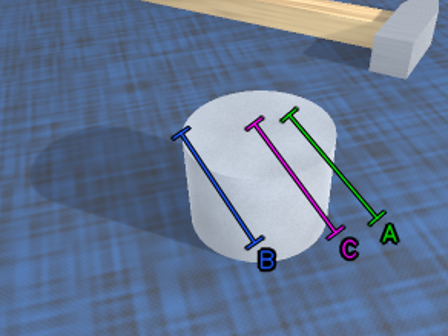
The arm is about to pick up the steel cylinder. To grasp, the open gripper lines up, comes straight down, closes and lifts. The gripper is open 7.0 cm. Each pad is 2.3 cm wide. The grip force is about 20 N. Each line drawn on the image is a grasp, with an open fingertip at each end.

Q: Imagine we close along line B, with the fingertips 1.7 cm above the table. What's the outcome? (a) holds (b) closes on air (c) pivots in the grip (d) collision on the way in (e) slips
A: a
